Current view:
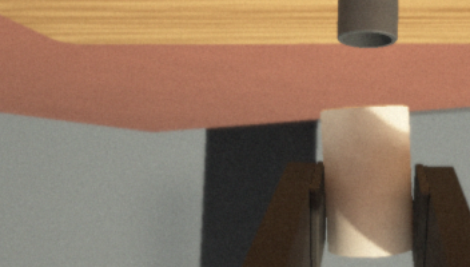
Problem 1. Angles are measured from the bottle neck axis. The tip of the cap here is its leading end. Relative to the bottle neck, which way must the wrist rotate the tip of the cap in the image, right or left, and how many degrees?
Right, 5 degrees
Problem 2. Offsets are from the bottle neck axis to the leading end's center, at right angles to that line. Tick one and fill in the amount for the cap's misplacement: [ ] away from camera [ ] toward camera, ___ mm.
Toward camera, 3.1 mm
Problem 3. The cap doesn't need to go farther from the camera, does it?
Yes, it does.
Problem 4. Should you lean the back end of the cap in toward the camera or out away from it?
toward
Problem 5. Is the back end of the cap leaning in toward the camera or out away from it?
away
